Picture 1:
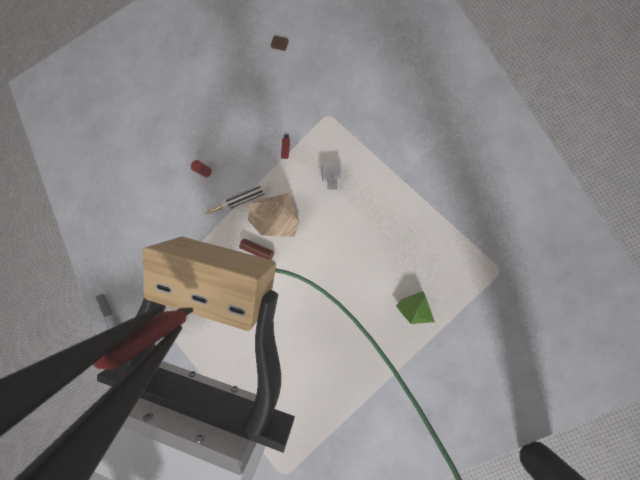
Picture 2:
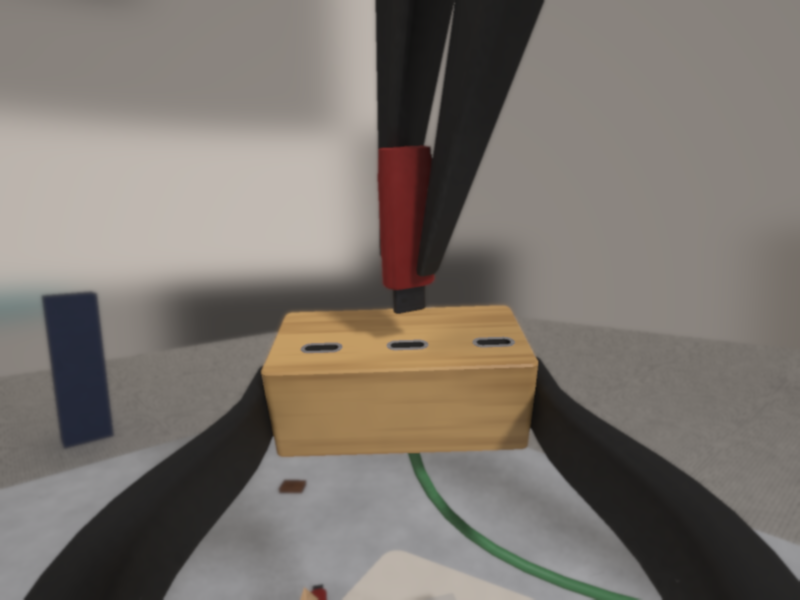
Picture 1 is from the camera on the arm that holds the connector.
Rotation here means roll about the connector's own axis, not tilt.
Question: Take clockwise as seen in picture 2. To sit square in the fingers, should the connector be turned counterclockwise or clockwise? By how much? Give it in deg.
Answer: 26° counterclockwise
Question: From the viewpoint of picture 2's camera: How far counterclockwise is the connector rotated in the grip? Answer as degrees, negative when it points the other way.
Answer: -26
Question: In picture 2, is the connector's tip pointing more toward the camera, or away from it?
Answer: Away
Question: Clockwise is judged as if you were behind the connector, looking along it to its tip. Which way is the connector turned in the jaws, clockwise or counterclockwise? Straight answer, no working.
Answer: Clockwise
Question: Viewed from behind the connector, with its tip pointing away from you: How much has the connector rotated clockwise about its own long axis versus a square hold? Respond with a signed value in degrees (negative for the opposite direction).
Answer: 26
